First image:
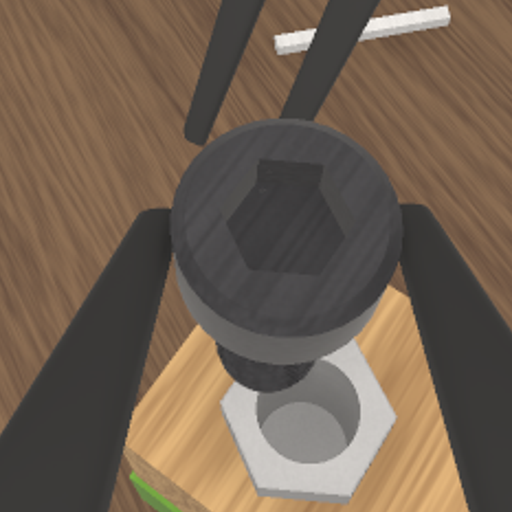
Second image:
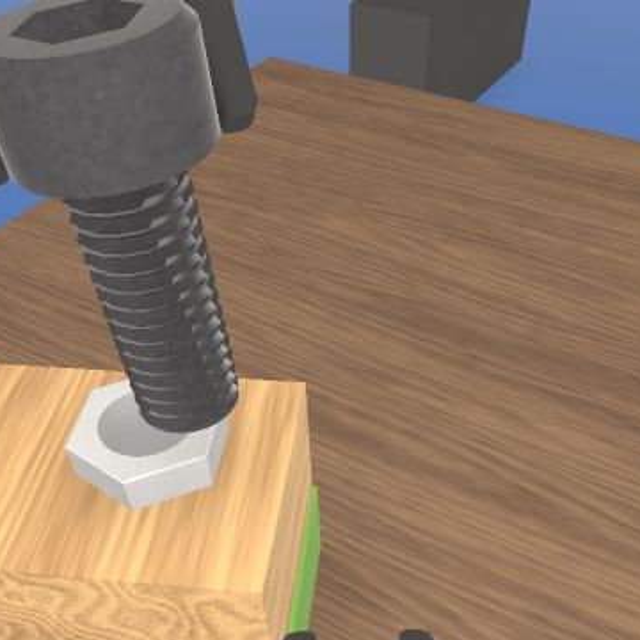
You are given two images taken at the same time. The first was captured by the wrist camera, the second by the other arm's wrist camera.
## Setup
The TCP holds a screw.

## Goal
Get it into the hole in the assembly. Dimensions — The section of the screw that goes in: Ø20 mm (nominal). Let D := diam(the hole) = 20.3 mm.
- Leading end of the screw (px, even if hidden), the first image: (266,341)
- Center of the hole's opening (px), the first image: (308,408)
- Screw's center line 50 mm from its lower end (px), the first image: (281,252)
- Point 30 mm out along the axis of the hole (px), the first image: (315,361)
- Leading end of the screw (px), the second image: (190,401)
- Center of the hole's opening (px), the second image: (146,421)
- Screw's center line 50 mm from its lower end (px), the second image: (111,134)
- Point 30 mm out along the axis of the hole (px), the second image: (109,299)
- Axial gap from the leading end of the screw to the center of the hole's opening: 9.9 mm
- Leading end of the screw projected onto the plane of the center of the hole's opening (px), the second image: (198,437)
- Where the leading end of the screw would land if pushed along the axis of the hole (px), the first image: (266,357)
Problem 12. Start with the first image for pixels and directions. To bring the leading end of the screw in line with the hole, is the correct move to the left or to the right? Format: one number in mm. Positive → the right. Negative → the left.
+8.9
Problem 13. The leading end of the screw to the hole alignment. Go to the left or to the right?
Right
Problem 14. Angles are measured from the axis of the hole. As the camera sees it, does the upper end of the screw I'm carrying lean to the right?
Yes
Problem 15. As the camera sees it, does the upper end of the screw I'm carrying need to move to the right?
No
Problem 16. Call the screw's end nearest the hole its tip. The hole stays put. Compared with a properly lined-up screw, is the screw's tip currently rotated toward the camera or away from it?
The tip is rotated 4° away from the camera.
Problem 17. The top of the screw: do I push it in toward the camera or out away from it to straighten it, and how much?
Out away from the camera, 4 degrees
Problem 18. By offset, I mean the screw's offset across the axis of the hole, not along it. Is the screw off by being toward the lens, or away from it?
Away from the lens, 9.1 mm.
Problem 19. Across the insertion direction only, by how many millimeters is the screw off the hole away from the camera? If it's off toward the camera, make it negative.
+9.1 mm
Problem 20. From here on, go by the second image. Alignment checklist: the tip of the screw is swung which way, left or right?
right
